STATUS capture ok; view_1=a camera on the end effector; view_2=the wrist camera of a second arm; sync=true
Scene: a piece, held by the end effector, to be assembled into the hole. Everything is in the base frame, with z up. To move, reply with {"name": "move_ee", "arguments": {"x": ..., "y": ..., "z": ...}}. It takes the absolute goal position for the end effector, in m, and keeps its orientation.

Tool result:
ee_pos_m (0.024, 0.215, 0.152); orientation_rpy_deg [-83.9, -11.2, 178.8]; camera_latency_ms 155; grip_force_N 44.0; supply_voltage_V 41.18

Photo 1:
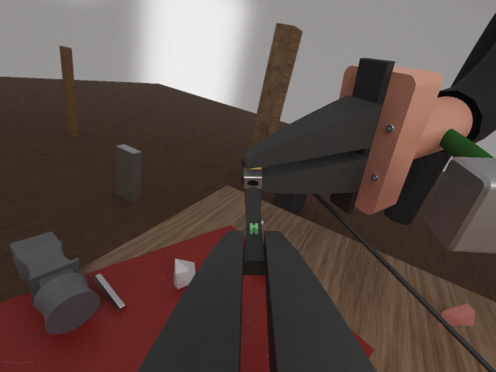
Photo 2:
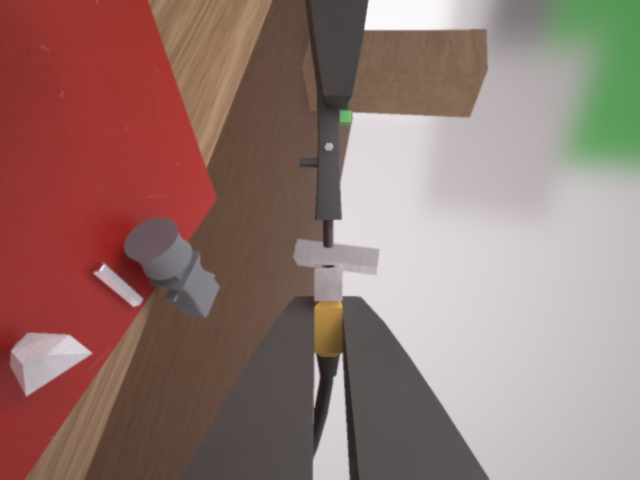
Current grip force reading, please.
44.0 N
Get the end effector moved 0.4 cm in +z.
{"name": "move_ee", "arguments": {"x": 0.024, "y": 0.215, "z": 0.156}}
